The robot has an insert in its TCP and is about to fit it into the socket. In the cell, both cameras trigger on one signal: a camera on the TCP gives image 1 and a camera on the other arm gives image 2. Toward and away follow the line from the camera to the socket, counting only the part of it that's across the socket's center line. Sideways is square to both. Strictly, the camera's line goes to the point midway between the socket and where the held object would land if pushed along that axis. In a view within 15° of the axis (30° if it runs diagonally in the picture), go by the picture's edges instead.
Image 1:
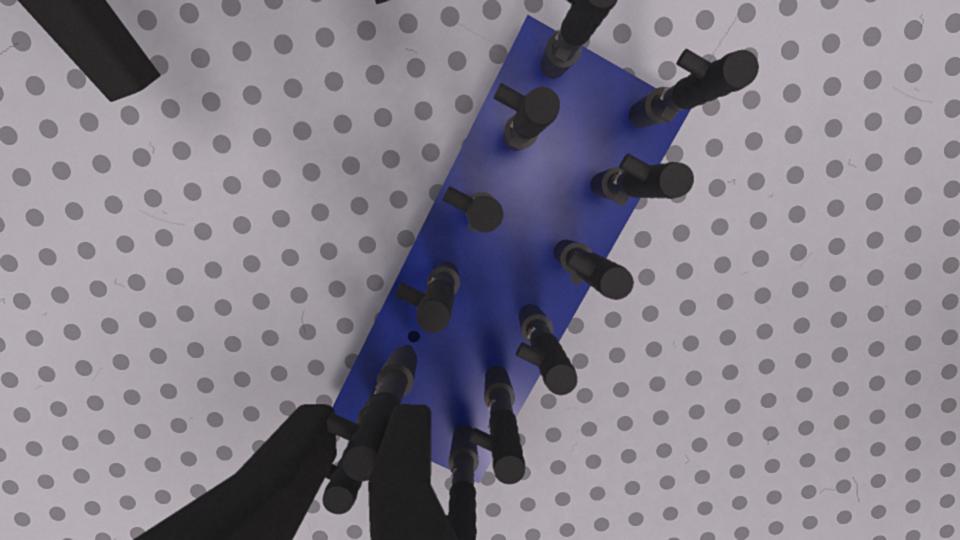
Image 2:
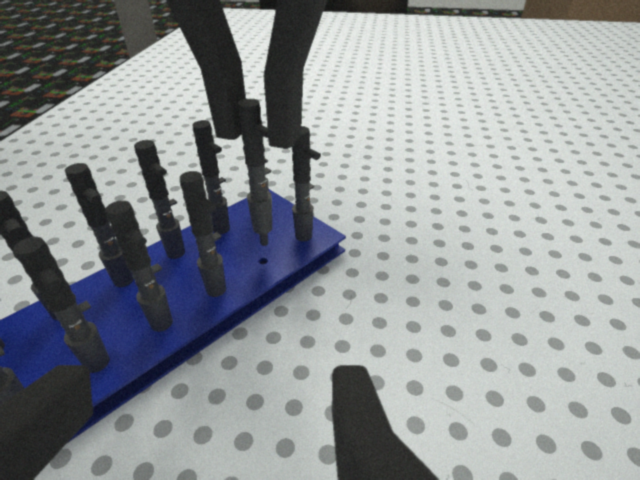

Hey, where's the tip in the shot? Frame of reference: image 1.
[407, 350]
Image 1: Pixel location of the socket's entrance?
[413, 336]
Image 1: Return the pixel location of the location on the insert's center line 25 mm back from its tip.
[397, 375]
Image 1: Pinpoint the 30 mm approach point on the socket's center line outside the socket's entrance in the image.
[402, 364]
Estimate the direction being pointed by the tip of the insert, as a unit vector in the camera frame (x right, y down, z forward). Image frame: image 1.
[-0.02, -0.17, 0.99]
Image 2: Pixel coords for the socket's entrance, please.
[263, 260]
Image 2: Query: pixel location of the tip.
[264, 243]
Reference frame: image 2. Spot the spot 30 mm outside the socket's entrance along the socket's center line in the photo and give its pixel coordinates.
[257, 215]
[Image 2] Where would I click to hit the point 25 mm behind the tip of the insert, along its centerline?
[260, 203]
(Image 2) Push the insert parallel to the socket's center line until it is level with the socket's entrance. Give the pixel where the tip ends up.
[266, 259]
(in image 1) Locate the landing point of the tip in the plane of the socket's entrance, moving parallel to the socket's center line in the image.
[411, 340]
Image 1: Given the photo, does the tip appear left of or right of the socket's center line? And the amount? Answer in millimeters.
0 mm
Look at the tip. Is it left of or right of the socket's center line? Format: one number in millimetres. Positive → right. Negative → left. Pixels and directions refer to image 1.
0
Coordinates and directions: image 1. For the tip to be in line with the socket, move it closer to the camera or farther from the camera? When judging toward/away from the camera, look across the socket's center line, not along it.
Closer
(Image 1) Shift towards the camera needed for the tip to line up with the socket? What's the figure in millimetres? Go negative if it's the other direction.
+2
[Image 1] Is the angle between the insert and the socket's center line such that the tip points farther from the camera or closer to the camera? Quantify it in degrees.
0 degrees
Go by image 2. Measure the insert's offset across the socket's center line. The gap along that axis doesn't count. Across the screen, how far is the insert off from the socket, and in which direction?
2 mm to the right
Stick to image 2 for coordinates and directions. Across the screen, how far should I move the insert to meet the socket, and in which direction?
2 mm to the left
